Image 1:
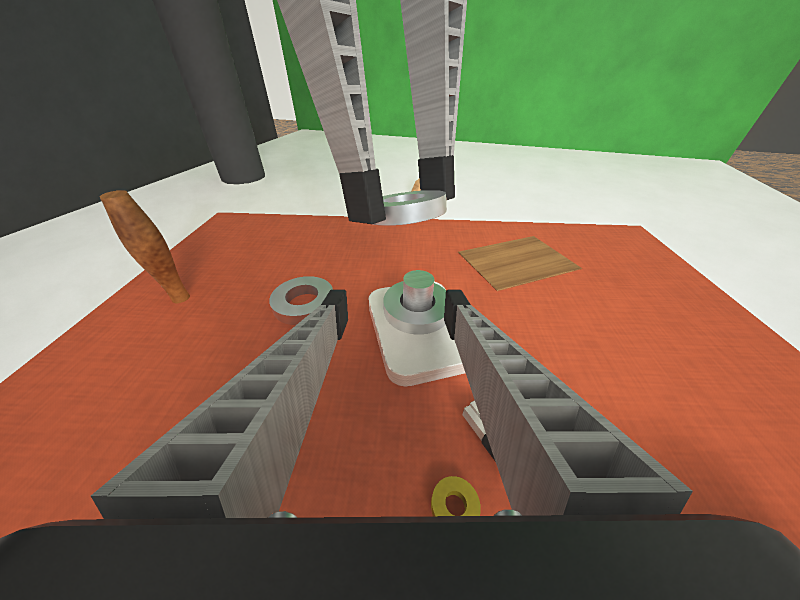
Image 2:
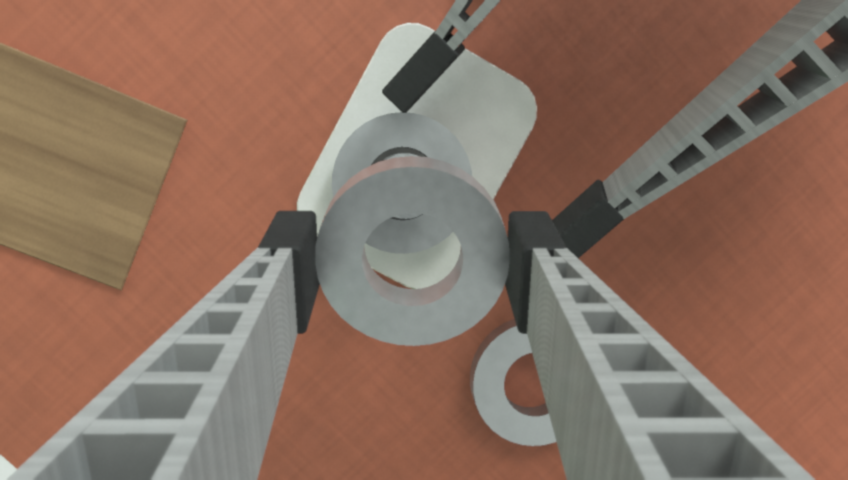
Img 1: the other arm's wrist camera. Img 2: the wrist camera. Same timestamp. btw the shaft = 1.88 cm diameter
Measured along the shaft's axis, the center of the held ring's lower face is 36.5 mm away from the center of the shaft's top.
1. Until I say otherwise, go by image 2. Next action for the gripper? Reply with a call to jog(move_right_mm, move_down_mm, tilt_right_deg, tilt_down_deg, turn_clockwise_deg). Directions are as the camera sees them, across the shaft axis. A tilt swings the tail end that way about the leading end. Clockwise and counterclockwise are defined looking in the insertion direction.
jog(0.3, -12.4, 4, -15, 0)
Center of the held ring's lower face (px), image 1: (406, 215)
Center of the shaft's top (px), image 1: (418, 279)
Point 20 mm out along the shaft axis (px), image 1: (420, 250)
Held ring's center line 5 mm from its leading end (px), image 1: (405, 205)
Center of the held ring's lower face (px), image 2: (412, 245)
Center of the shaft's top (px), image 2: (405, 186)
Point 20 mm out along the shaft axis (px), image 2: (409, 189)
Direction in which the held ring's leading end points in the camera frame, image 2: [-0.01, -0.37, 0.93]
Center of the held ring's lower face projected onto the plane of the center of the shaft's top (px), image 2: (404, 229)
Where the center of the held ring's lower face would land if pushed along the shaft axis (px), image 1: (404, 270)
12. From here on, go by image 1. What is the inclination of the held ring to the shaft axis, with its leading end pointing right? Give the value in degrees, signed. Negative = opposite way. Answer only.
8.3
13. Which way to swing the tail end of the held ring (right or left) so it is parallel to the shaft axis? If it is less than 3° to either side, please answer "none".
Right
